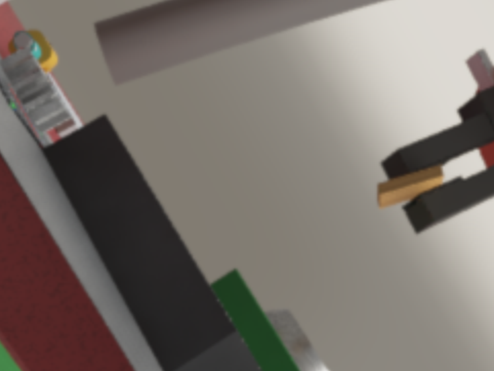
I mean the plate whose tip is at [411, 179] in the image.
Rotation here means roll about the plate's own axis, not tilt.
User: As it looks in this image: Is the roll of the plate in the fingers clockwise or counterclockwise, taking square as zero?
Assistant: Clockwise

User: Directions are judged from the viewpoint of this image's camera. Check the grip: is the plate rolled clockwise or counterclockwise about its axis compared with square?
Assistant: Clockwise

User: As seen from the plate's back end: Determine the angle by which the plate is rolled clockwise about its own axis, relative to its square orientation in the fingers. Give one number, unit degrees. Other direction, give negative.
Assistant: -11.1
